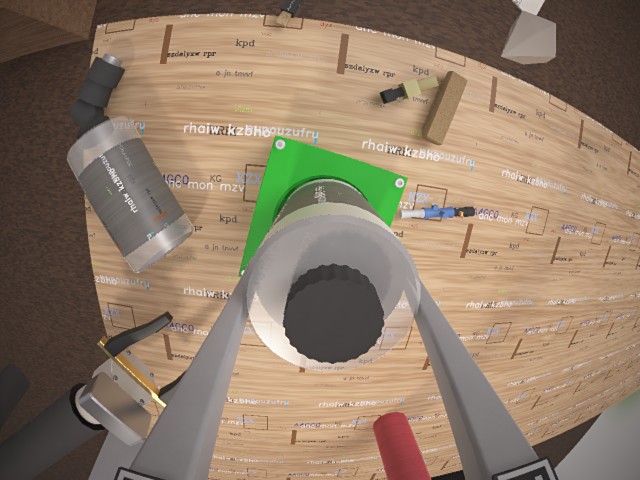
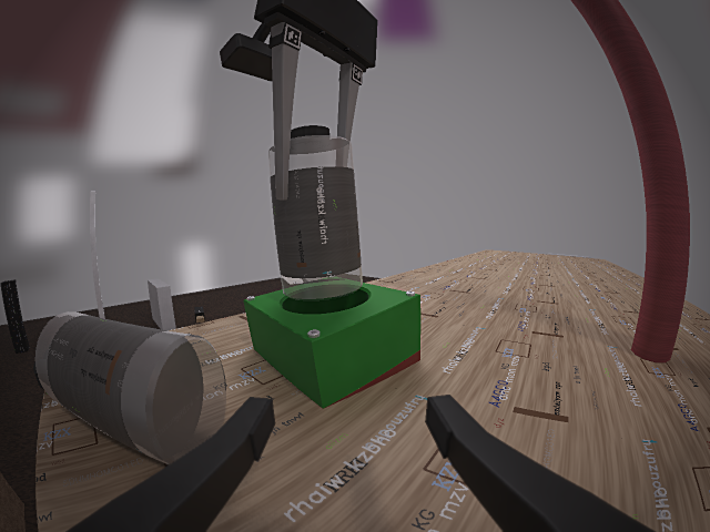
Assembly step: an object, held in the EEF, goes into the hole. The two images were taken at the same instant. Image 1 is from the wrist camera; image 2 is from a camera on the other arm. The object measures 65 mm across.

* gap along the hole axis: 6.3 mm
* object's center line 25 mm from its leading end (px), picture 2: [319, 258]
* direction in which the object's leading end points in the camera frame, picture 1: [0.00, -0.30, 0.95]
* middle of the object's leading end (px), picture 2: [322, 288]
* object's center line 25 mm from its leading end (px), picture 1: [327, 234]
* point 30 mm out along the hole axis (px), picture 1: [323, 238]
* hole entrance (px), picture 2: [325, 296]
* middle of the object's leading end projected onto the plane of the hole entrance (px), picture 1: [326, 222]
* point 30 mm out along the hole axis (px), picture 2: [321, 260]
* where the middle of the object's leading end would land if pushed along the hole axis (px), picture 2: [323, 295]

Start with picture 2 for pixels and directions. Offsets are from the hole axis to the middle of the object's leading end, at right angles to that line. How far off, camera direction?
3.5 mm too far from the camera.

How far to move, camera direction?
3.5 mm toward the camera.

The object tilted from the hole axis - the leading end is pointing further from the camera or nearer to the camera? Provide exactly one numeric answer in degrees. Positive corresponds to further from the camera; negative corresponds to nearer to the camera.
0
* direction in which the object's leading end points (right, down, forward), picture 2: [0.08, 0.98, 0.21]
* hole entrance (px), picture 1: [323, 226]
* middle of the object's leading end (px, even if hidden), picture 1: [326, 224]

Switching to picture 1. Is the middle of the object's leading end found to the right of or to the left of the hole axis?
right

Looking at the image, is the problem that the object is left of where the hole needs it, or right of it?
It's right of it.
